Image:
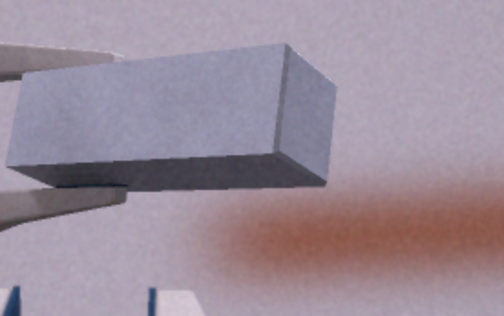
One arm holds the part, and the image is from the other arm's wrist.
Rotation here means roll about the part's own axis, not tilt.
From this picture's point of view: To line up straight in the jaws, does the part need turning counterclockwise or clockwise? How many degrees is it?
counterclockwise, 16°

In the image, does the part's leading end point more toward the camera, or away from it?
toward

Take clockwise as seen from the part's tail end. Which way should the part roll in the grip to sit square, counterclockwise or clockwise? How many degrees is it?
clockwise, 16°
